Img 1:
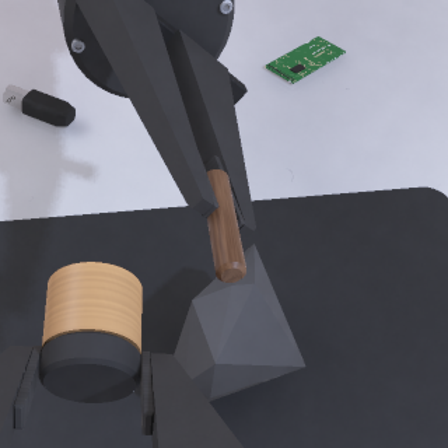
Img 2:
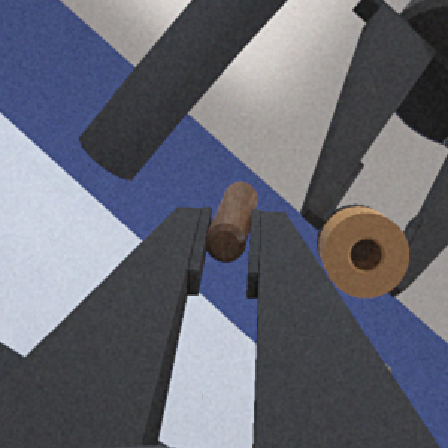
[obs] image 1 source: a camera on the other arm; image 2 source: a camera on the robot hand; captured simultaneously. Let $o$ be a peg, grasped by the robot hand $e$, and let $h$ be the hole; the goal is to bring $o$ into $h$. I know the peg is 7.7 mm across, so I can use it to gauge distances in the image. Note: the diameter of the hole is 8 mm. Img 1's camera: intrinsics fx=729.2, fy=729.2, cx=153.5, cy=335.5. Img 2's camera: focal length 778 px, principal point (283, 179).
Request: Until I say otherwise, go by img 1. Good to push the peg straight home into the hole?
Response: No. Swing the peg's back end 4° right and 9° closer to the camera, pivoting on its tip. Shift the peg 33 mm left and 12 mm closer to the camera. Then guide it straight in.
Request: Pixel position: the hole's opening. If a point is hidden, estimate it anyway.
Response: (95, 289)
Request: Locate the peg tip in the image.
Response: (231, 275)
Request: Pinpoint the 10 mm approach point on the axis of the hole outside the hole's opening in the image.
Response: (97, 253)
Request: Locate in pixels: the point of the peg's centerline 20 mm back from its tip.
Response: (222, 220)
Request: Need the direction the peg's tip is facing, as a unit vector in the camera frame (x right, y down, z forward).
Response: [0.07, 0.79, -0.61]
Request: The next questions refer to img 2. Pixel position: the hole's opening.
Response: (366, 255)
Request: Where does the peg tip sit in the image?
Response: (241, 196)
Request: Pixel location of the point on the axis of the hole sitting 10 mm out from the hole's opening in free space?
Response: (372, 262)
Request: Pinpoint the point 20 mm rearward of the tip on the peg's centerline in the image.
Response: (233, 220)
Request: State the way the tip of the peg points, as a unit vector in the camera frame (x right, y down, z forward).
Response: [0.03, -0.22, 0.98]
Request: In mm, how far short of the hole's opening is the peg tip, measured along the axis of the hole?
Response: 11 mm
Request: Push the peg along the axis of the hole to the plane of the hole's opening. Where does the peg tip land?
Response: (242, 193)
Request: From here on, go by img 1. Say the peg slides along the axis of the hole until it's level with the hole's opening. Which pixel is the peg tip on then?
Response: (233, 314)
